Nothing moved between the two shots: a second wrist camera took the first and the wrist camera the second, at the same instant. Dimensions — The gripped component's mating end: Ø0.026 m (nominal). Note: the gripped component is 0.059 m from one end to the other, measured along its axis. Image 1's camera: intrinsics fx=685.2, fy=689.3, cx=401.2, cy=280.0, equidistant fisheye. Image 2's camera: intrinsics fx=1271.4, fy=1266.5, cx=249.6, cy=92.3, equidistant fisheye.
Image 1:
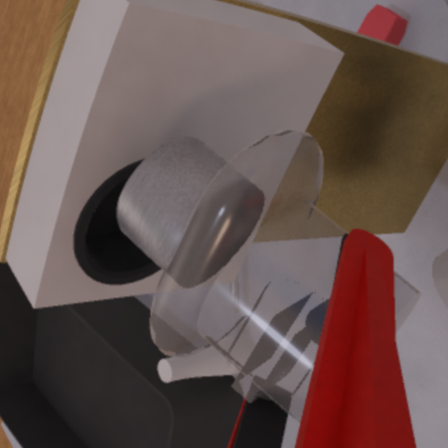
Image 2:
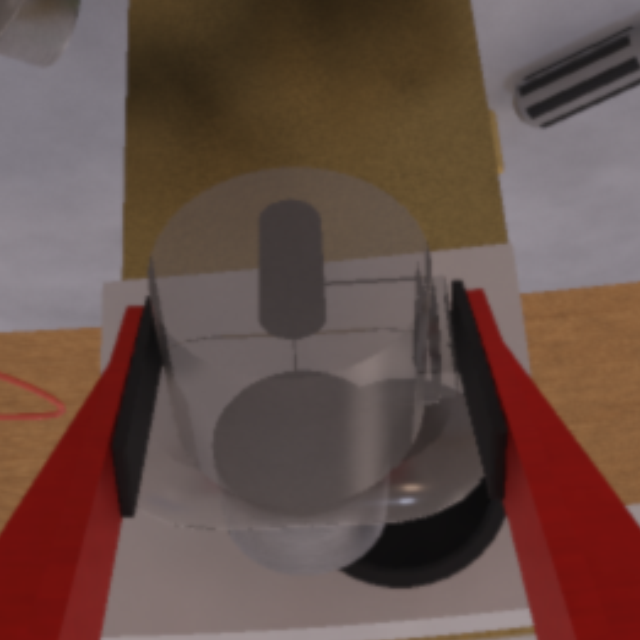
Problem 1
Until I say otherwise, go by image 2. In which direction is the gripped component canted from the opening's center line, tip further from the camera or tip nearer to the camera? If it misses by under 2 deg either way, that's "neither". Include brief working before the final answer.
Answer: If it were straight, the gripped component would be seen about 16° from end-on
It's seen about 31° from end-on
Its back end leans 31 - 16 = 15° further from the camera, so its tip points nearer to the camera
Answer: Nearer
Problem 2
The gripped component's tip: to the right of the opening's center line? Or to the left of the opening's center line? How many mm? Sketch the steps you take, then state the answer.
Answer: Tip at [305, 508], opening at [402, 480]
Gap along the axis ≈ 6.4 mm
Pushed straight in, it lands at [309, 517]
Its miss has a component of 99.0 px to the left
Scale that way ≈ 6.15 px/mm
Offset = 99.0 / 6.15 = 16.1 mm
Answer: 16.1 mm left
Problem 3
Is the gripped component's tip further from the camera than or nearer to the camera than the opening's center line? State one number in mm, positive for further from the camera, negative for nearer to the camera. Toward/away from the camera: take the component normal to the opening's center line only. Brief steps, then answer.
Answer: Image 2: tip at [305, 508], opening at [402, 480]
Image 1: tip at [159, 184], opening at [143, 224]
Let g be the gap along the axis, d the offset away from image 2's camera, and s the offset to the right in image 2
s ≈ -16.1 mm
In image 2 it looks -2.4 mm out along the axis: 0.27 g + 0.95 d + 0.14 s = -2.4
In image 1 it looks -4.5 mm out along the axis: 0.75 g + 0.41 d + 0.52 s = -4.5
Solving: g = 6.2 mm, d = -1.9 mm
Answer: -1.9
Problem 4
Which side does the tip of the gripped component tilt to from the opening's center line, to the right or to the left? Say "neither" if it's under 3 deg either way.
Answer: Left
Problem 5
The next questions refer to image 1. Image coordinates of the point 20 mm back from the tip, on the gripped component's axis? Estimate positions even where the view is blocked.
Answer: [223, 240]
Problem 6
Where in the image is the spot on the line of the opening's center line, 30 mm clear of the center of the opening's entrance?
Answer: [210, 305]
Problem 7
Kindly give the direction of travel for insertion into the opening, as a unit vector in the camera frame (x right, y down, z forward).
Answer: [-0.68, -0.61, 0.40]
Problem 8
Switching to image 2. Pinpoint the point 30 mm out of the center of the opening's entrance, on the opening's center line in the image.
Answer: [394, 424]
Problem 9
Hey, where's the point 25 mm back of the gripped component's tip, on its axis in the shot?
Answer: [299, 419]
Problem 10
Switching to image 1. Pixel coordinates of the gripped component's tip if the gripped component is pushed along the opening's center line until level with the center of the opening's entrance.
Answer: [145, 168]
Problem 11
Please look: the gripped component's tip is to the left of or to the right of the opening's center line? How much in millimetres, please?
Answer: 8.9 mm right
